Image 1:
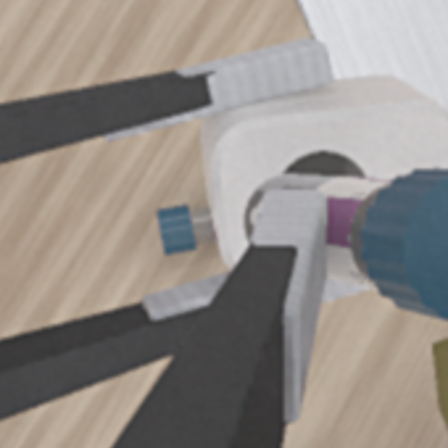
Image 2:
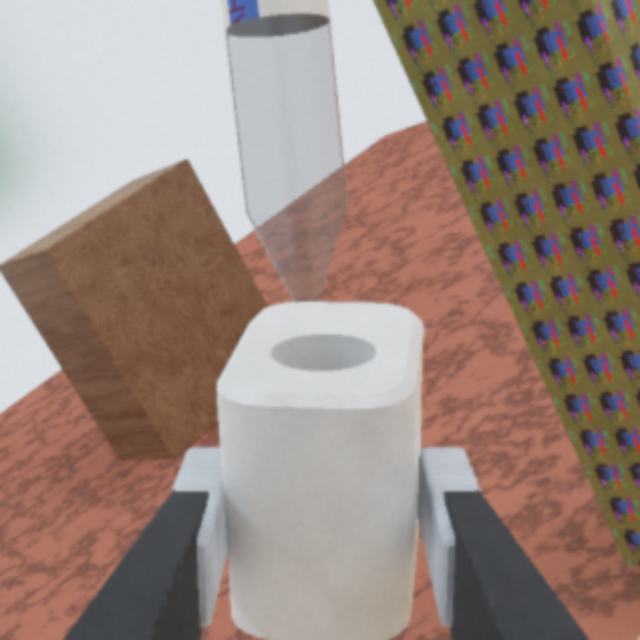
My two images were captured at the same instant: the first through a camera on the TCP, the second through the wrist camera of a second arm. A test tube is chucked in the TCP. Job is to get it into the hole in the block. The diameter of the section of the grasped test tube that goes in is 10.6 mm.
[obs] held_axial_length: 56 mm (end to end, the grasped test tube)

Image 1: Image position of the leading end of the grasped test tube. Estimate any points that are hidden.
(261, 217)

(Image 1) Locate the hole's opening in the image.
(323, 198)

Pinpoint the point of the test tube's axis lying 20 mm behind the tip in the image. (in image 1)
(321, 225)

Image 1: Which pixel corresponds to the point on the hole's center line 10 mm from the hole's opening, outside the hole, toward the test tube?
(333, 214)

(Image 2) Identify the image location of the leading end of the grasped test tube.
(306, 301)

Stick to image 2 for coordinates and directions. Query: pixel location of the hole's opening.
(323, 351)

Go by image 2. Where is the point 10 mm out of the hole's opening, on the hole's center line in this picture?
(321, 266)

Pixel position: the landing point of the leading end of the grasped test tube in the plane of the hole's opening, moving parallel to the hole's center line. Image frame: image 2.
(309, 379)

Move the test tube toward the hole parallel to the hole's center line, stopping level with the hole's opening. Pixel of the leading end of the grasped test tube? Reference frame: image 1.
(255, 202)

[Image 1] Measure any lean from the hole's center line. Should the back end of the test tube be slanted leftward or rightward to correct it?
It should be slanted leftward.

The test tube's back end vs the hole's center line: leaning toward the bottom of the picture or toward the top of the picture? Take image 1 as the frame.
Up

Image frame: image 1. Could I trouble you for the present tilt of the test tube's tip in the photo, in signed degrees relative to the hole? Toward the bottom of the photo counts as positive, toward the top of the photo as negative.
+8°

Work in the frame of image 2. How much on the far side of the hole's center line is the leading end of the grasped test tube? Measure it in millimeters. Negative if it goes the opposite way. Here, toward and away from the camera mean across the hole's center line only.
-8

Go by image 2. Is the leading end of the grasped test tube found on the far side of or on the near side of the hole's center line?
Near side
